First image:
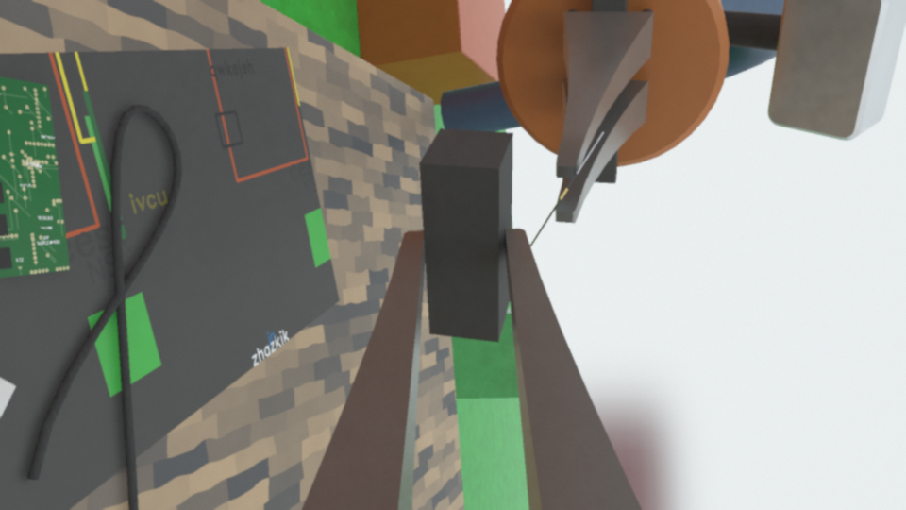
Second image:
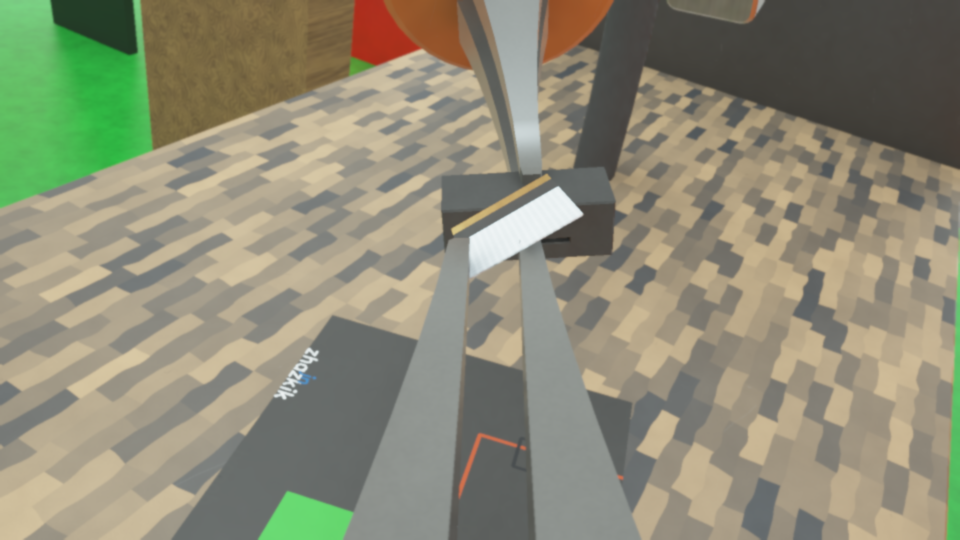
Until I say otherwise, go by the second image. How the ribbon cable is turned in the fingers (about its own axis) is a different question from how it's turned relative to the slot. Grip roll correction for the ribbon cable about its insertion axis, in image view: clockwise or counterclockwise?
clockwise

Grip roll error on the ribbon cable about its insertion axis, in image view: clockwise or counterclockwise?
counterclockwise

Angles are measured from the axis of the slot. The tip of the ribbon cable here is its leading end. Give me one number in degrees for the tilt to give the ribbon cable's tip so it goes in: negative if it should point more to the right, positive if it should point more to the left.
-8°

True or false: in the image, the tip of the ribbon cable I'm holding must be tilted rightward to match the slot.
True

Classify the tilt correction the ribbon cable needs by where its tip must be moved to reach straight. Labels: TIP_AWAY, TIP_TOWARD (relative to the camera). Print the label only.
TIP_TOWARD

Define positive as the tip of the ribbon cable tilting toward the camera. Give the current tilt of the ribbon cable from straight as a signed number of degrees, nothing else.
-13

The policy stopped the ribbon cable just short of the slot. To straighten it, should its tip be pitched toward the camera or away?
Its tip should be pitched toward the camera.

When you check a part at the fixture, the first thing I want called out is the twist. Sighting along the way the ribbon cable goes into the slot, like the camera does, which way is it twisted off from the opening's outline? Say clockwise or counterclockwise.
counterclockwise

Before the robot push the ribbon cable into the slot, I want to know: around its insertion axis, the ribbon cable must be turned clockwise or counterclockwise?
Clockwise

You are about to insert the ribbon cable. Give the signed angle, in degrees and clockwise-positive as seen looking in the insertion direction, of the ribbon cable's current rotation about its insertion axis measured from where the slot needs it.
-25°

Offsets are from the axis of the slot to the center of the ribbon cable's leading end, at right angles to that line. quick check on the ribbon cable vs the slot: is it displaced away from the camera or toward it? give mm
toward the camera, 14.0 mm

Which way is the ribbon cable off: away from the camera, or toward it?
toward

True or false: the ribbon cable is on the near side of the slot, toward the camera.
True

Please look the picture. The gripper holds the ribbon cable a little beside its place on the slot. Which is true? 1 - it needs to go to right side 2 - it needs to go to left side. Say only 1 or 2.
1

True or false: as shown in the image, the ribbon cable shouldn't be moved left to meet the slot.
True

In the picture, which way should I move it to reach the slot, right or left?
right
